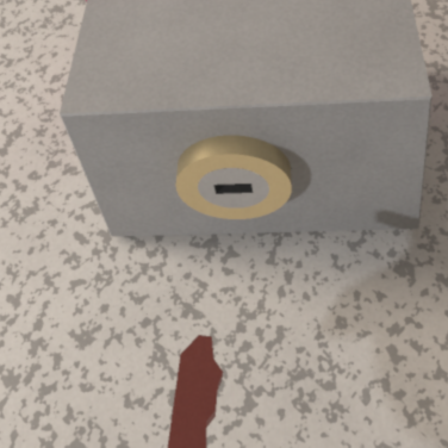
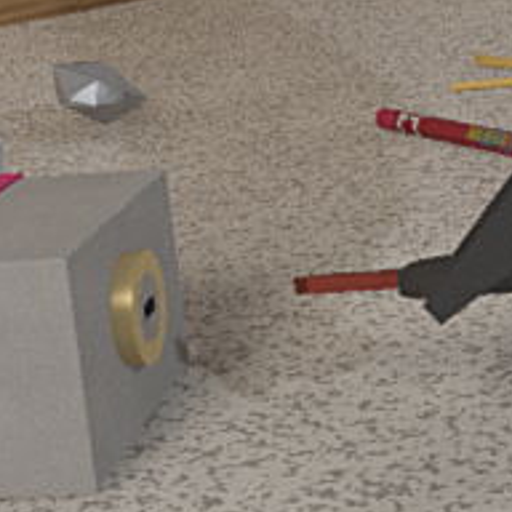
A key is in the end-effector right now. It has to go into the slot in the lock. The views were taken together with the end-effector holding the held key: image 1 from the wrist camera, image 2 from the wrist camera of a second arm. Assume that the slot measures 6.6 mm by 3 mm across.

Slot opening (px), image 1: (233, 188)
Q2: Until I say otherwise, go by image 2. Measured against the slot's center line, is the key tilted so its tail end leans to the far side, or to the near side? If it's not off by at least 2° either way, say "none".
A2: Near side
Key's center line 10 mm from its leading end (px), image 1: (196, 414)
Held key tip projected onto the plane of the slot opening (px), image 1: (213, 178)
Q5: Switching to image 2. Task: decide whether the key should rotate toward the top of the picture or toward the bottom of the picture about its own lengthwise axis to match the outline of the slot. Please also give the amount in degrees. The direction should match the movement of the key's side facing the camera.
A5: Down, 10°
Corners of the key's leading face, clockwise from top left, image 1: (198, 334), (211, 336), (211, 344), (198, 343)
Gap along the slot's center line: 27.1 mm
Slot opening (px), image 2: (149, 307)
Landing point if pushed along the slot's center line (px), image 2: (142, 294)
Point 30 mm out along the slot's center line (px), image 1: (228, 370)
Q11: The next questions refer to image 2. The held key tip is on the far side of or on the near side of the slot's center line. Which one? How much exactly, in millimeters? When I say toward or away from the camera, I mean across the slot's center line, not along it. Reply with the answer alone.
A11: Near side, 3.9 mm
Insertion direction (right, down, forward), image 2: [-0.98, 0.09, 0.18]
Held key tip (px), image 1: (205, 339)
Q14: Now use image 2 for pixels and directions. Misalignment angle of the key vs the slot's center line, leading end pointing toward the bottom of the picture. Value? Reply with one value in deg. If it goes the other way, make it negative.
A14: 1
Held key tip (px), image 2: (295, 285)
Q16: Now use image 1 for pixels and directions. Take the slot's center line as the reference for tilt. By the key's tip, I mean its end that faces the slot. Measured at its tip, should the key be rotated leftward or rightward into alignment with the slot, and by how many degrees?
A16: Leftward, 4°
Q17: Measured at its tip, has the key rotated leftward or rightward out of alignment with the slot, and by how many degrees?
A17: Rightward, 4°
